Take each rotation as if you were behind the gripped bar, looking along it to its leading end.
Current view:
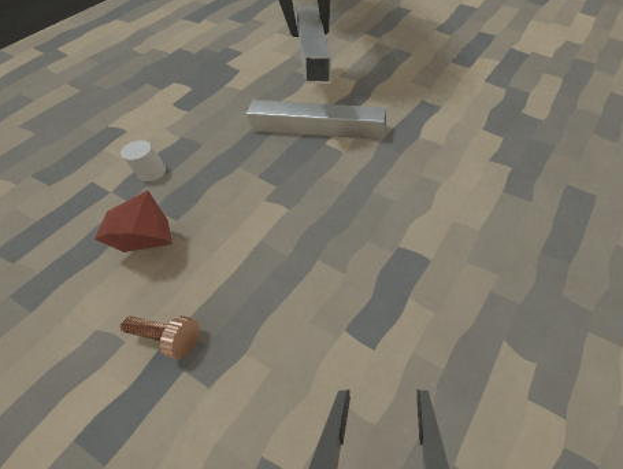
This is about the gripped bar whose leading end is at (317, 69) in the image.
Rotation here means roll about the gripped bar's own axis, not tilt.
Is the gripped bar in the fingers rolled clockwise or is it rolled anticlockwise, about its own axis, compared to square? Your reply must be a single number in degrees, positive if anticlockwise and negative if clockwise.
7
